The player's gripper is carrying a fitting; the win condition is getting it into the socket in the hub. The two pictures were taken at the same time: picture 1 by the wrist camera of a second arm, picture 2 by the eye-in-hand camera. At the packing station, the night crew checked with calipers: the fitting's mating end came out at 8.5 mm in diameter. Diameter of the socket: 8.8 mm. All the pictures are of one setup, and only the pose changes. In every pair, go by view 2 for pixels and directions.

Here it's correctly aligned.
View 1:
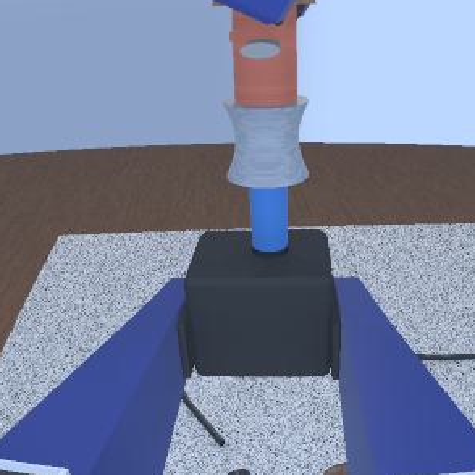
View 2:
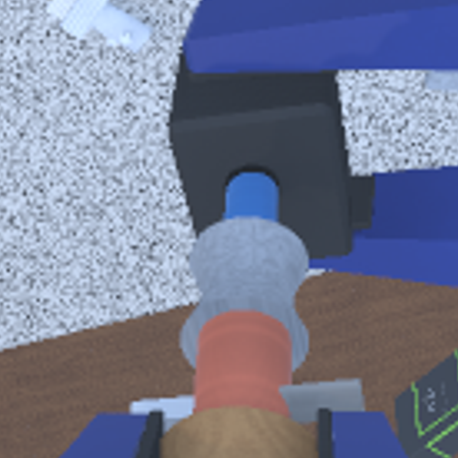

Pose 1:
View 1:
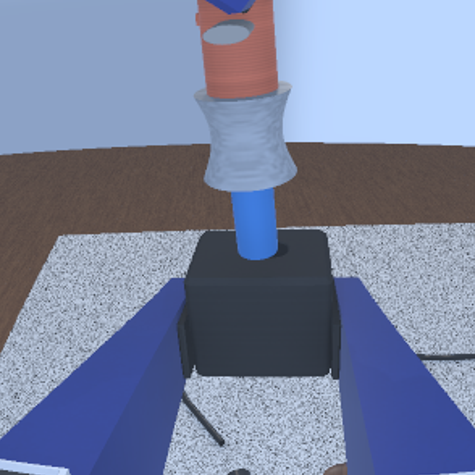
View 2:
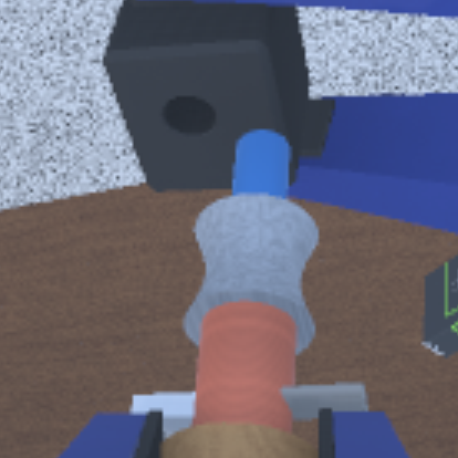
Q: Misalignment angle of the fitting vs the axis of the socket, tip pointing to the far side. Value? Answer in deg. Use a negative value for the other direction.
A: -2
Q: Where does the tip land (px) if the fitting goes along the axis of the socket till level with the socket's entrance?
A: (268, 121)
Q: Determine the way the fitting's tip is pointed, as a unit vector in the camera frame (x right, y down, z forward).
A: [0.02, -0.84, 0.55]
